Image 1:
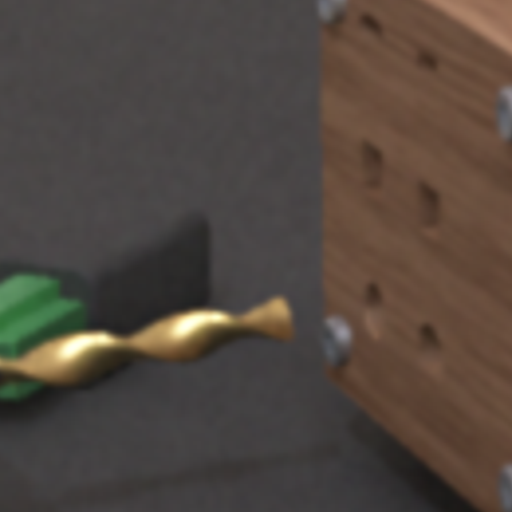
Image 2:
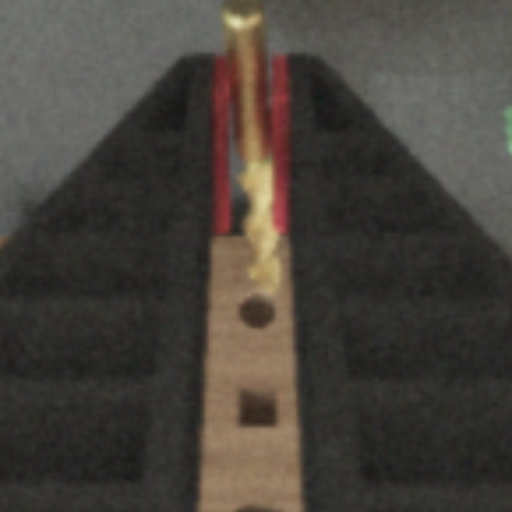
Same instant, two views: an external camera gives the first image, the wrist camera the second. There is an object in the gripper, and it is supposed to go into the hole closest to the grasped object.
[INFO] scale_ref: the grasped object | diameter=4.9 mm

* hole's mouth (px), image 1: (374, 309)
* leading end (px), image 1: (286, 319)
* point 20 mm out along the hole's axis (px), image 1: (191, 336)
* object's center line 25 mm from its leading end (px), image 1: (56, 364)
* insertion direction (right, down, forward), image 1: [0.91, -0.06, 0.40]
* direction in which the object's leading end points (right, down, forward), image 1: [0.90, -0.10, 0.43]
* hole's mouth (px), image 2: (257, 309)
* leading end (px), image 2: (264, 281)
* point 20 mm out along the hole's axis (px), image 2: (258, 247)
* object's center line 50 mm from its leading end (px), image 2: (248, 81)
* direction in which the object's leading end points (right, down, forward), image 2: [0.04, 0.66, 0.75]
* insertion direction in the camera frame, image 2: [0.00, 0.64, 0.77]
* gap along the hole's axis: 0.93 cm
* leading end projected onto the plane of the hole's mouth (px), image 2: (263, 309)
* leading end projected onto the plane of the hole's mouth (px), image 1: (371, 307)
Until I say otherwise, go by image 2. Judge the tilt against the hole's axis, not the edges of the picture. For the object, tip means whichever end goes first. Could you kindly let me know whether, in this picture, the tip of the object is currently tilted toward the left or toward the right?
The tip is tilted toward the right.
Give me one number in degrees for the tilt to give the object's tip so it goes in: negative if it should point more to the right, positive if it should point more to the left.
+3°
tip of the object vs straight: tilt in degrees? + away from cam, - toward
-2°
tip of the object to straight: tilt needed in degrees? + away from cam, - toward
+2°
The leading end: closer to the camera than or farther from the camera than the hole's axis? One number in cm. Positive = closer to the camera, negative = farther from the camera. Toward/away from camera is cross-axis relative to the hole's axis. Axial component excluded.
0.00
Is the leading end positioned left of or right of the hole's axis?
right
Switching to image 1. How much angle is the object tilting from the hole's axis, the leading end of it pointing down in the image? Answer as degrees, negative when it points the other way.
-3
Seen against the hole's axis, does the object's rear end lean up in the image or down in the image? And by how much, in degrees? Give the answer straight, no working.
down, 3°
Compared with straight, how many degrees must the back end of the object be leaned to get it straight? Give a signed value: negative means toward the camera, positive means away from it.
+2°
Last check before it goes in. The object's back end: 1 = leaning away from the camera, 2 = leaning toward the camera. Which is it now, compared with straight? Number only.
2
